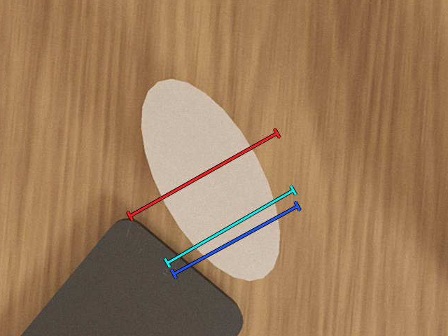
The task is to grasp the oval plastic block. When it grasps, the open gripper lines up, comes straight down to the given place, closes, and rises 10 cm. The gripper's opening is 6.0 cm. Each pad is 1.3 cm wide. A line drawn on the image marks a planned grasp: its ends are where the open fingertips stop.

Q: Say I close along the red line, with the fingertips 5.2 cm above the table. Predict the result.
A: The fingers miss it, and close on air.
